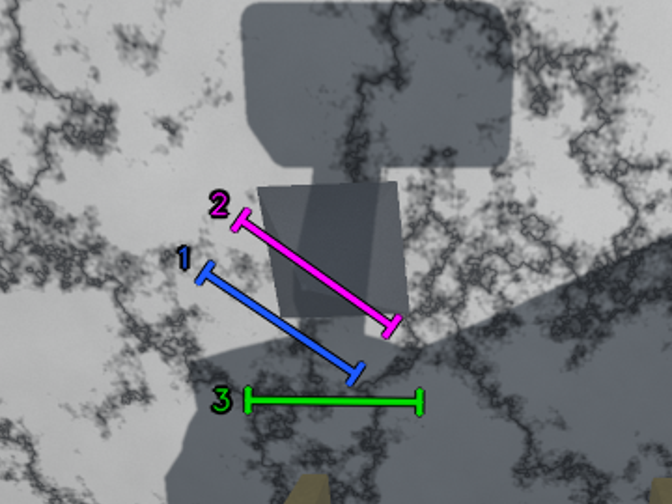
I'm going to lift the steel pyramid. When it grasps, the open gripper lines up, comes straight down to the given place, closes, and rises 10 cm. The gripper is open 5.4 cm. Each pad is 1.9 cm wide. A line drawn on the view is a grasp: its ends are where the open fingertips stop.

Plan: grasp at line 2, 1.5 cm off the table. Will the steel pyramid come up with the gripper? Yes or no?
No
